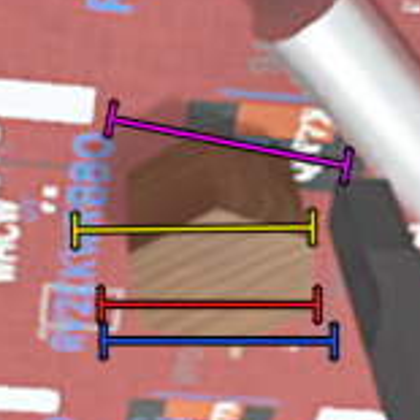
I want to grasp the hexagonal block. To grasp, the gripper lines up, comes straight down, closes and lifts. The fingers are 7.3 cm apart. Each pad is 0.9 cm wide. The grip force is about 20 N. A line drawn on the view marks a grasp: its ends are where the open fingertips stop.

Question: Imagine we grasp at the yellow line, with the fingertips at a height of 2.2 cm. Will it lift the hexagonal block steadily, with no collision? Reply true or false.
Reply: true
